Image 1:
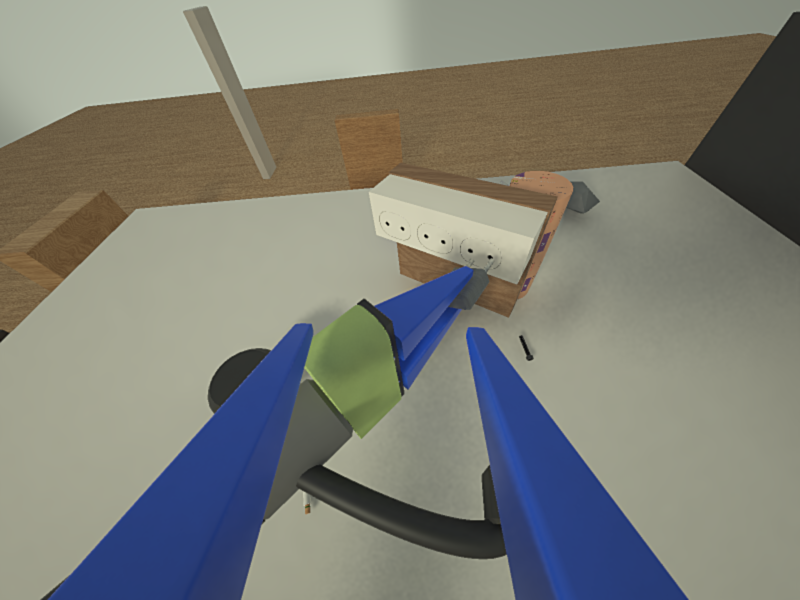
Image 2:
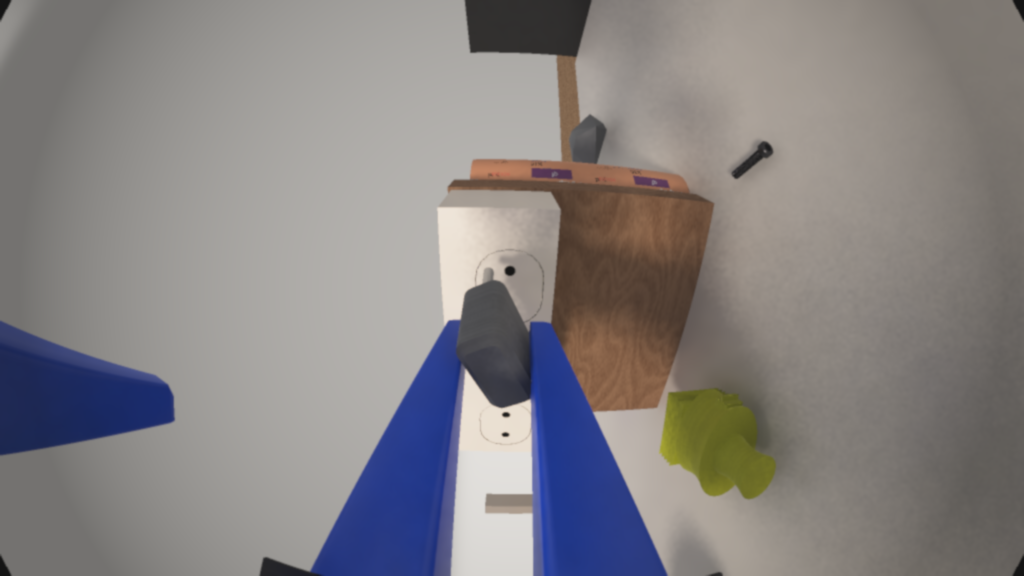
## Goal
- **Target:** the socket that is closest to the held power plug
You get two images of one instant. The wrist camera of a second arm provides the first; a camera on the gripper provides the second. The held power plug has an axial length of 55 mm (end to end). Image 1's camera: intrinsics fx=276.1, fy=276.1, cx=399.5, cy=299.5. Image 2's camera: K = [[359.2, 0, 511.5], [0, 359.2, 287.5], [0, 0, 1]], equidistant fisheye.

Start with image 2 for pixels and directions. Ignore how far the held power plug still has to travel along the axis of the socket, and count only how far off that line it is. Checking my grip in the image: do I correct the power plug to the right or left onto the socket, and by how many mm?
Right, 5 mm
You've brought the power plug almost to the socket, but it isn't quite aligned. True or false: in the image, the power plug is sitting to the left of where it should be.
True
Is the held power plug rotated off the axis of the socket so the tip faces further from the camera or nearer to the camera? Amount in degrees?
3 deg nearer
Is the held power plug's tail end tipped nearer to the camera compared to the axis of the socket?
No
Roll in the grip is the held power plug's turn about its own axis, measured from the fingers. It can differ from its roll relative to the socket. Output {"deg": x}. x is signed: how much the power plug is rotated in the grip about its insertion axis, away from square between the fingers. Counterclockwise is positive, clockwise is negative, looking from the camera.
{"deg": 25}
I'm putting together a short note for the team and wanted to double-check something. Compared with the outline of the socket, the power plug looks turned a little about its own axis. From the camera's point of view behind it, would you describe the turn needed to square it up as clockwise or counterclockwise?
Clockwise
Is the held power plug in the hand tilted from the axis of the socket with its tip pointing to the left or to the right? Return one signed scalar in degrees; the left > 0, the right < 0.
1
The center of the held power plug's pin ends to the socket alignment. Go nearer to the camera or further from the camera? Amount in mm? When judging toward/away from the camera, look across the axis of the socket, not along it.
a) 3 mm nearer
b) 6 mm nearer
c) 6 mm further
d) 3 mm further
c
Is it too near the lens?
Yes
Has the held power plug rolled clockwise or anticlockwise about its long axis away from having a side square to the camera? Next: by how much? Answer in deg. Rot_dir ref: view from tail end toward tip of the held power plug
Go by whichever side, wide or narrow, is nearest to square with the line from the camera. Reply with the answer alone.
24 deg anticlockwise
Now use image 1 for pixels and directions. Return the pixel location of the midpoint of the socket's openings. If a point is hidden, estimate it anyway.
(480, 254)
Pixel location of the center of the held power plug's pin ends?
(482, 260)
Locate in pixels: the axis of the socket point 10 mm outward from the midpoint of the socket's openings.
(475, 260)
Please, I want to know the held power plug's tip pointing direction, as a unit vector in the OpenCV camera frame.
[0.58, -0.67, 0.45]
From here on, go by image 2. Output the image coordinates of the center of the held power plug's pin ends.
(497, 289)
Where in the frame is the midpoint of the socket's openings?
(509, 289)
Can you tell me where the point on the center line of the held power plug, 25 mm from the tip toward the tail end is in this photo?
(497, 323)
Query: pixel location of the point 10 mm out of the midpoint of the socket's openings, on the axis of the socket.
(509, 299)
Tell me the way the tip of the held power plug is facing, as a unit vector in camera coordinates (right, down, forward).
[-0.03, -0.50, 0.86]
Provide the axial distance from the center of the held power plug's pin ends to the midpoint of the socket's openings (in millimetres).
12
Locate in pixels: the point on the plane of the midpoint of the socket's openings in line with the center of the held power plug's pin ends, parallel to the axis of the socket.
(498, 277)
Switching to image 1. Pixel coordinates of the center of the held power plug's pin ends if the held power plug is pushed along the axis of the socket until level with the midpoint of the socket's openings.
(487, 251)
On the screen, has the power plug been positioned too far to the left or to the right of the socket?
It has been positioned too far to the right.
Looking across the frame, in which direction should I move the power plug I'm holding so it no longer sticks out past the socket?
To the left.
